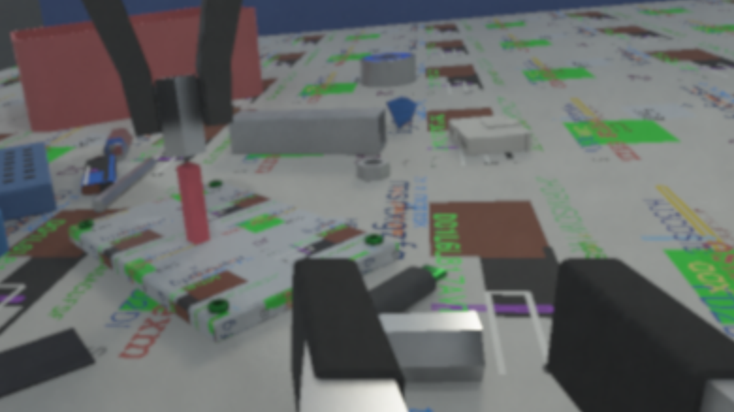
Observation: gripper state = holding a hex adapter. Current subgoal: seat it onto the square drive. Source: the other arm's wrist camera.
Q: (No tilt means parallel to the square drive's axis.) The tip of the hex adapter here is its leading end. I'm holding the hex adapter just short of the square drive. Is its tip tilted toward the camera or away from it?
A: Toward the camera.
